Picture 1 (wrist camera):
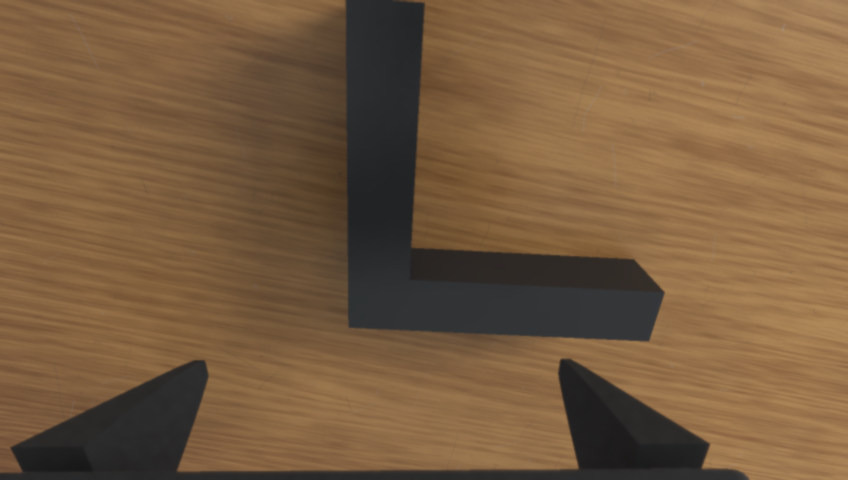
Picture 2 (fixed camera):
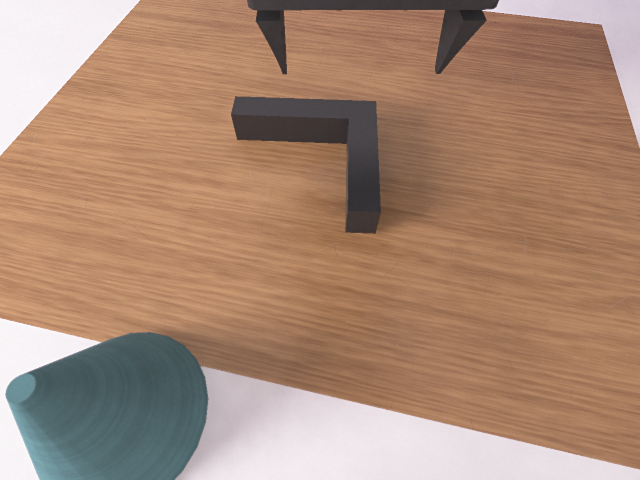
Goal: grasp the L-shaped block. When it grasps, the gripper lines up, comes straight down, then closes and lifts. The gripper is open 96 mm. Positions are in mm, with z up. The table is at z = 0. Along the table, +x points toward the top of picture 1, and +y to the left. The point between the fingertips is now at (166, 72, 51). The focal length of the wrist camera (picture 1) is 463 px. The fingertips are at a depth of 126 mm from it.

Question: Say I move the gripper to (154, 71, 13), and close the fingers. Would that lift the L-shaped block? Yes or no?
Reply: No
